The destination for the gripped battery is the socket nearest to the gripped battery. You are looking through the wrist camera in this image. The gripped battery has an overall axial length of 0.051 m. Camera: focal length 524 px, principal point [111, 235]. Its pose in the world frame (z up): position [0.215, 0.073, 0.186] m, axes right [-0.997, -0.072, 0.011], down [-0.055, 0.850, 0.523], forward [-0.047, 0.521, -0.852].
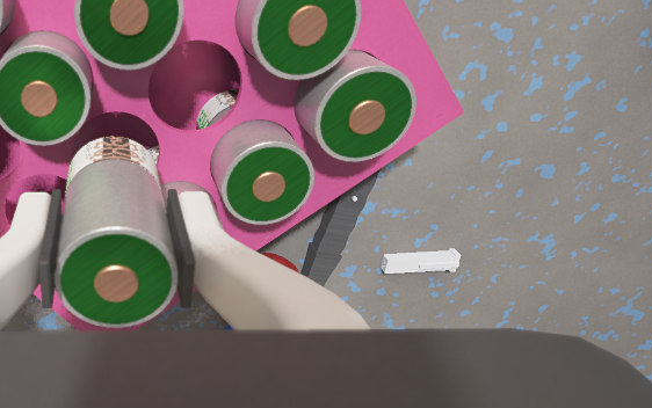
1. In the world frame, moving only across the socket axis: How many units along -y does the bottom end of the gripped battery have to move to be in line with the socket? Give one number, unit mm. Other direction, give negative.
3

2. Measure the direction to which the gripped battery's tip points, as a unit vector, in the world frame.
[0.00, 0.00, -1.00]

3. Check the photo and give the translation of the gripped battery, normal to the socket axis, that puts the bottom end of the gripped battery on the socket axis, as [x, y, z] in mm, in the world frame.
[-0.9, -2.6, 0.0]

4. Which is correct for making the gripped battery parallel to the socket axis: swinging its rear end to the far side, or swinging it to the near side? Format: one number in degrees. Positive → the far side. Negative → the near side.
0

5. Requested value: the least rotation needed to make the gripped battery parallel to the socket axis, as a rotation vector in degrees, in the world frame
[0, 0, 0]

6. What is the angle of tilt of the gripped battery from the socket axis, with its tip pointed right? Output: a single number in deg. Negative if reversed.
0

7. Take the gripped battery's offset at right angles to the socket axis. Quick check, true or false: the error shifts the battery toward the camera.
False
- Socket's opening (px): [116, 154]
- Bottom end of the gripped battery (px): [113, 178]
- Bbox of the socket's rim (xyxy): [72, 111, 160, 193]
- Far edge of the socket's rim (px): [117, 193]
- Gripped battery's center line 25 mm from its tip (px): [114, 221]
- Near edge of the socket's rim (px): [114, 111]
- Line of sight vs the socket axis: 23 degrees
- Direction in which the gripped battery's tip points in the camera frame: [-0.01, -0.52, 0.85]
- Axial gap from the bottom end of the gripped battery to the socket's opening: 12 mm
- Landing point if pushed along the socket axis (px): [112, 162]
